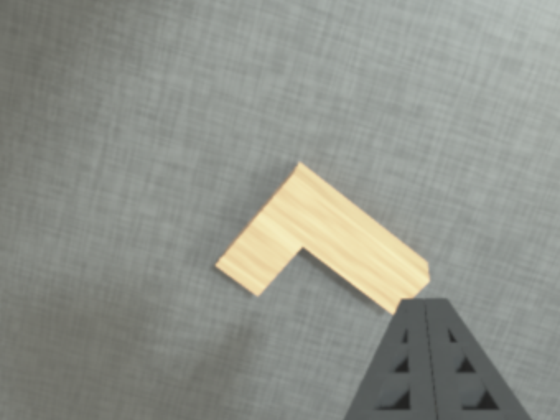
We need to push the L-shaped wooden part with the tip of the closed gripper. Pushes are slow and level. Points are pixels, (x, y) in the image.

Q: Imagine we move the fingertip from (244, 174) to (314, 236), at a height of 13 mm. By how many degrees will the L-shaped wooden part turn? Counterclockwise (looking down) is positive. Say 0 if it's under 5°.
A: 0
